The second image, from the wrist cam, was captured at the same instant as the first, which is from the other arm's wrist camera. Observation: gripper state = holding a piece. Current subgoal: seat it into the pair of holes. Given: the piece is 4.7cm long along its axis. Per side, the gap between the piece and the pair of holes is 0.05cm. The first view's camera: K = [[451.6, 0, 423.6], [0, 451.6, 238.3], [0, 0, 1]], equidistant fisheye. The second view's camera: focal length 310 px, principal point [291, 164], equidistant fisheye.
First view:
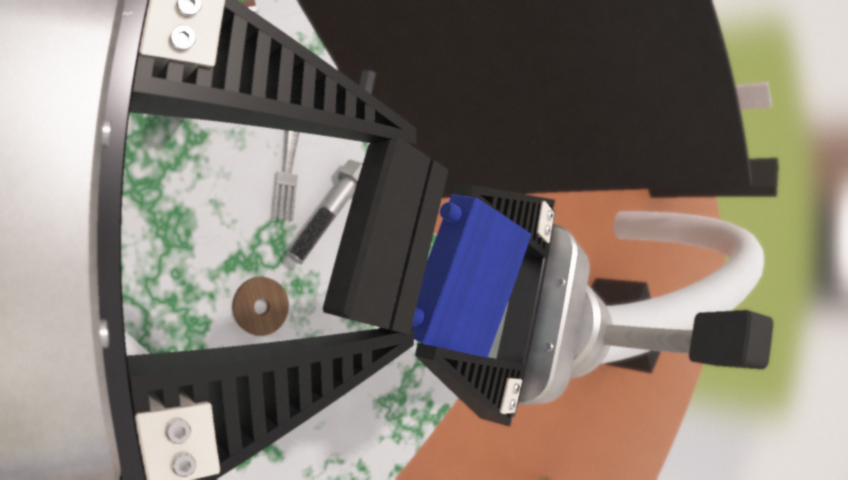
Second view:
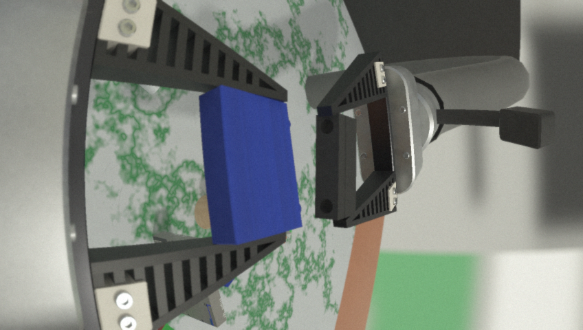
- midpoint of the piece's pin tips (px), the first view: [426, 261]
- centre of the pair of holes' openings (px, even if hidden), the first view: [414, 248]
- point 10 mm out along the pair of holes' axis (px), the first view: [435, 257]
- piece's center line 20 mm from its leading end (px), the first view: [460, 276]
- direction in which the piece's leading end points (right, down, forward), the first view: [-0.66, -0.32, -0.68]
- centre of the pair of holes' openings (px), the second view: [326, 166]
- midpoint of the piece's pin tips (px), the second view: [291, 166]
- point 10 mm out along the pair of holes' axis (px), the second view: [316, 166]
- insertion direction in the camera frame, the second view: [0.56, 0.01, 0.83]
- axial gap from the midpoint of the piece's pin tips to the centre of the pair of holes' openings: 16.2 mm
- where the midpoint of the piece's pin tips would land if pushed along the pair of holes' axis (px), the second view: [309, 166]
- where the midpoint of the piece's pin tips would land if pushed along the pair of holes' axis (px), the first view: [393, 247]

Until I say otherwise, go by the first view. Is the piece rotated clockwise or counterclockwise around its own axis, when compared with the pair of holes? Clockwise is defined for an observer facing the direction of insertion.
counterclockwise

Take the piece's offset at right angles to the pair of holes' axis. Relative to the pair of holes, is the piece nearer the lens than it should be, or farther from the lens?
Farther

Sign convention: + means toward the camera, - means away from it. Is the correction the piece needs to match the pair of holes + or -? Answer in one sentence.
The correction is +.

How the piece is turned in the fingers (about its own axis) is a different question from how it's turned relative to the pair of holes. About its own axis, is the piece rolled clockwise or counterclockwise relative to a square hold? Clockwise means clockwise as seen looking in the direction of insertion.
counterclockwise
